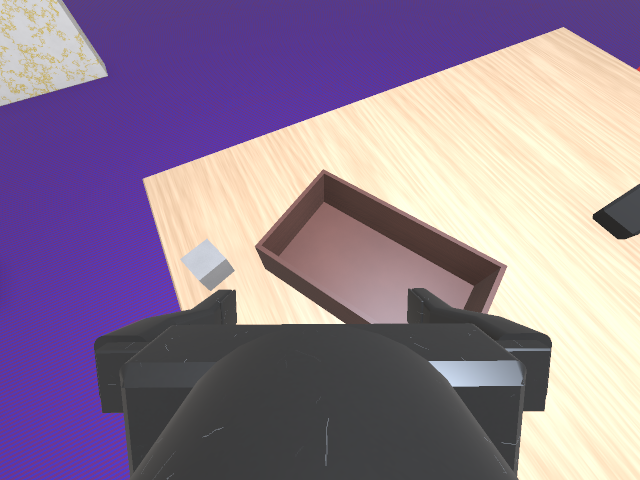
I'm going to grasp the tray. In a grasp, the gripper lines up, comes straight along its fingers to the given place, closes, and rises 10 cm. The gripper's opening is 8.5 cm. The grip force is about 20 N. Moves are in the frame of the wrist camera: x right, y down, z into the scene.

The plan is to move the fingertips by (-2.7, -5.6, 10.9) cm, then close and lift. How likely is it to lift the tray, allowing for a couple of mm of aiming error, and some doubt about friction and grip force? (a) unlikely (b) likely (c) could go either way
a

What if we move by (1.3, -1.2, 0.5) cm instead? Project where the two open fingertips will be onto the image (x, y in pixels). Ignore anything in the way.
(265, 281) and (430, 280)

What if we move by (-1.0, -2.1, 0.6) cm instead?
(220, 263) and (383, 262)

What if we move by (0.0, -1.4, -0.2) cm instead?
(235, 278) and (408, 277)
